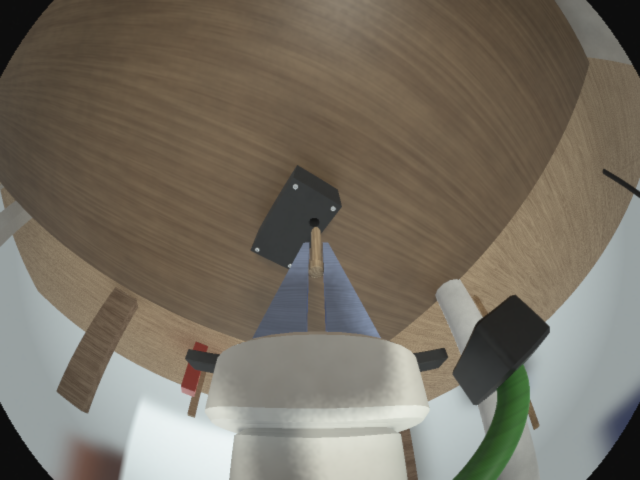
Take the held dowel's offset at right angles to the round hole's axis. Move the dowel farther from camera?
Yes
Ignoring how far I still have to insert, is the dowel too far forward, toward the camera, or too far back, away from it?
It's too far forward.
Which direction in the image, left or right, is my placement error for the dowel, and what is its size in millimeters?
Right, 1 mm
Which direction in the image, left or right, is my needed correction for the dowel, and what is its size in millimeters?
Left, 1 mm
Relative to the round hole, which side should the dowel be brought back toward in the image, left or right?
Left
